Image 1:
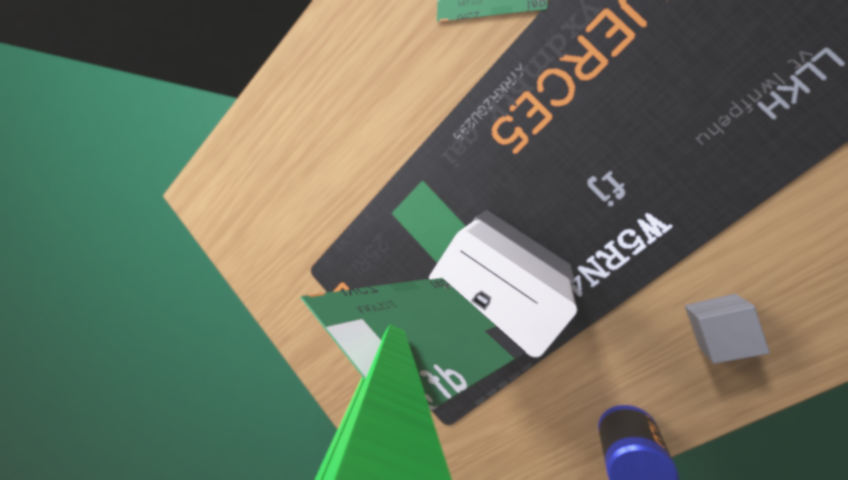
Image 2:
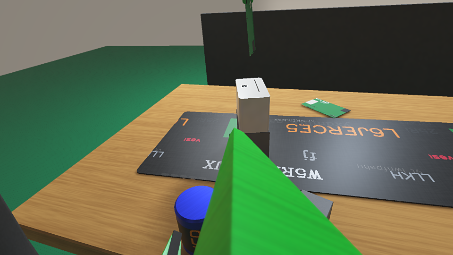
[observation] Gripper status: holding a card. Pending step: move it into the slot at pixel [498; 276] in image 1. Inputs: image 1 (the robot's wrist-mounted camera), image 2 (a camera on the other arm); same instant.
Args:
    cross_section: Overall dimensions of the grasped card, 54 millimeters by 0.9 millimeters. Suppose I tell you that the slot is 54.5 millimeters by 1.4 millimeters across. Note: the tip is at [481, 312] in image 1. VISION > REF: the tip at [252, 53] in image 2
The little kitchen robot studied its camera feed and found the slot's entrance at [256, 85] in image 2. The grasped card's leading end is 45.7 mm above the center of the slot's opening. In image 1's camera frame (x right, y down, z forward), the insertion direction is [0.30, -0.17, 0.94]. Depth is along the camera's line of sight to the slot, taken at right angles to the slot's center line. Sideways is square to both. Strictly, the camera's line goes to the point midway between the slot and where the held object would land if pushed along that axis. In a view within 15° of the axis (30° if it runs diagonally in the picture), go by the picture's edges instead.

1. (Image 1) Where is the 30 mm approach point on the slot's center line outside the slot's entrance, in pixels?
[491, 292]
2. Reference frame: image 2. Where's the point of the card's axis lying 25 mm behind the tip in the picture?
[250, 34]
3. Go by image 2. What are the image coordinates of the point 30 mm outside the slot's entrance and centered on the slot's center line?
[256, 64]
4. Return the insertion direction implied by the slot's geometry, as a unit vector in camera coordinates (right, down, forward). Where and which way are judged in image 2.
[0.06, 0.87, 0.49]
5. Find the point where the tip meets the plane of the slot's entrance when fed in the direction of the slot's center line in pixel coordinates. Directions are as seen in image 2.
[252, 85]
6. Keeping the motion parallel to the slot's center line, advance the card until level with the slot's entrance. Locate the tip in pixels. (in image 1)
[493, 285]
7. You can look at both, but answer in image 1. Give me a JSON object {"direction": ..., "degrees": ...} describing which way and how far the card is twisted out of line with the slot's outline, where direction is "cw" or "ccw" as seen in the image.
{"direction": "ccw", "degrees": 2}
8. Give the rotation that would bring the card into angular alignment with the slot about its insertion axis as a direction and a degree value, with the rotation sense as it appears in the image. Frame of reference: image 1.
clockwise 2 deg
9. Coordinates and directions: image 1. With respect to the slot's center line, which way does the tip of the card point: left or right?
right
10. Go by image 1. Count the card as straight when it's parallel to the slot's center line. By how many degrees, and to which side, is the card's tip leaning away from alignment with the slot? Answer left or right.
21 degrees, right
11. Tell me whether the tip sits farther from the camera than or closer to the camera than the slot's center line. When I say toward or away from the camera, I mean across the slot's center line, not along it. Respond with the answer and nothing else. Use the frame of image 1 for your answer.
farther
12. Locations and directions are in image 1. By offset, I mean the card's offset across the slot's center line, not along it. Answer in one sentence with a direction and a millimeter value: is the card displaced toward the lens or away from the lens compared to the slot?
It is displaced 6.2 mm away from the lens.
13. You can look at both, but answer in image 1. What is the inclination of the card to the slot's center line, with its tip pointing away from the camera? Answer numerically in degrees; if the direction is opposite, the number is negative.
1
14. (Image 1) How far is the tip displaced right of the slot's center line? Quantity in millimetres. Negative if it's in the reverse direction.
-0.7
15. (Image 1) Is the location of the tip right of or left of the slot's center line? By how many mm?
0.7 mm left
